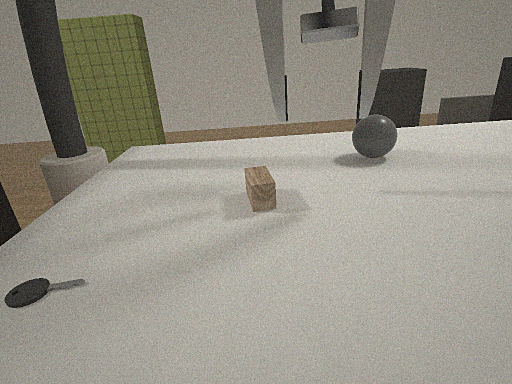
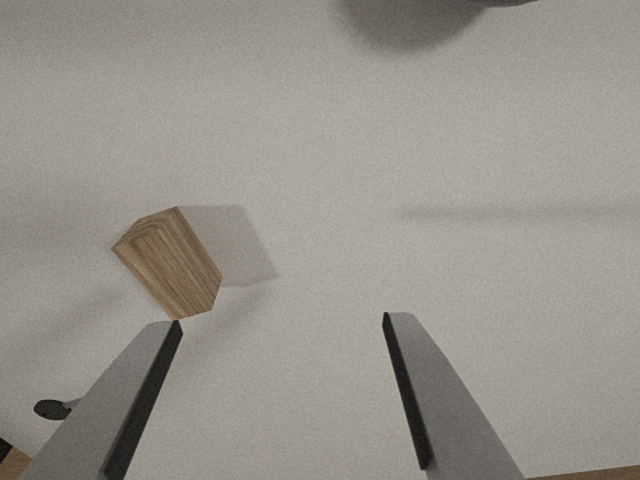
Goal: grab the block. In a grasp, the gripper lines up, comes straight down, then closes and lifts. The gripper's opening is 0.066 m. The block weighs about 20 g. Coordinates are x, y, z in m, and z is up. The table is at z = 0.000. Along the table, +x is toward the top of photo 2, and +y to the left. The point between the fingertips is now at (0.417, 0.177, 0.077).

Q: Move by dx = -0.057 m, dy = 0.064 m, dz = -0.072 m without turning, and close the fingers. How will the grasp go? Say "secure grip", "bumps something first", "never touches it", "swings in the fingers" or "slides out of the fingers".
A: never touches it

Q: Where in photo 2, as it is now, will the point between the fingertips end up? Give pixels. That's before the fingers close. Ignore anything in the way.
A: (191, 302)

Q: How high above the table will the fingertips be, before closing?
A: 0.005 m

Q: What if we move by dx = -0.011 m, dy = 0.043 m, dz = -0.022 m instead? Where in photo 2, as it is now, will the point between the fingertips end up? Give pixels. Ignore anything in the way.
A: (179, 303)

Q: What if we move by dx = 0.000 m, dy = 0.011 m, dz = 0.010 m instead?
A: (244, 349)

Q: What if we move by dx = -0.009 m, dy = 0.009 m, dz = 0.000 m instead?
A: (259, 341)

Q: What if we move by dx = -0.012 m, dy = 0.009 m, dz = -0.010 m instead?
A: (261, 325)
